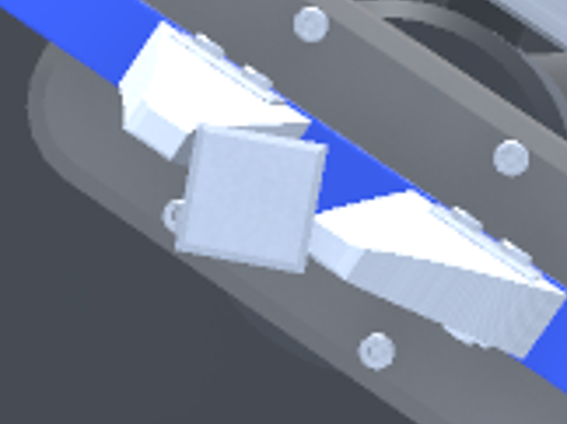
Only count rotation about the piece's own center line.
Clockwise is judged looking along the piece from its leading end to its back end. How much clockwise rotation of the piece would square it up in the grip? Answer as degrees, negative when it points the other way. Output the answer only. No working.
24.1
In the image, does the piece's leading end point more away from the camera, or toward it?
Toward
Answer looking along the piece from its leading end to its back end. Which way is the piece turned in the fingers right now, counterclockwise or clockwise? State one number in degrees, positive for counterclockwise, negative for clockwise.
24.1
